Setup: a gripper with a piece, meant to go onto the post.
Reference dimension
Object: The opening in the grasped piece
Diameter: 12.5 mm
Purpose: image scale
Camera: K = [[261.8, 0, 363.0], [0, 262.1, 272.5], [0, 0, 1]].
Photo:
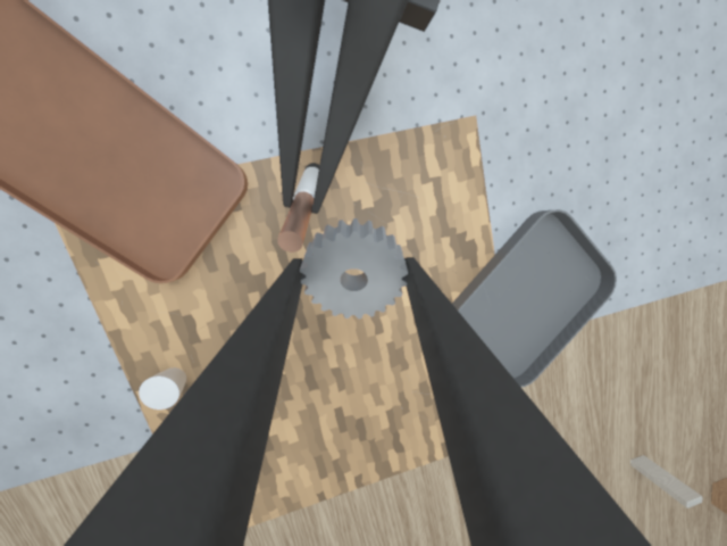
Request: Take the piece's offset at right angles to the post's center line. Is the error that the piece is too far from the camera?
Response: Yes
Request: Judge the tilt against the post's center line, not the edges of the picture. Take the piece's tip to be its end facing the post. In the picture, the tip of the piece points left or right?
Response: right
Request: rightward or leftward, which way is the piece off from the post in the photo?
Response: rightward
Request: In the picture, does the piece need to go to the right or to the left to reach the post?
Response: It needs to go to the left.
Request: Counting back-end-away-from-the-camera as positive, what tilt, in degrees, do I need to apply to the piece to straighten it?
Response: 4 degrees
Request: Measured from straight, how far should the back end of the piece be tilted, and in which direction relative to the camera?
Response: 4°, away from the camera
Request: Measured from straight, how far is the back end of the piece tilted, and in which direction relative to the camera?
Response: 4°, toward the camera
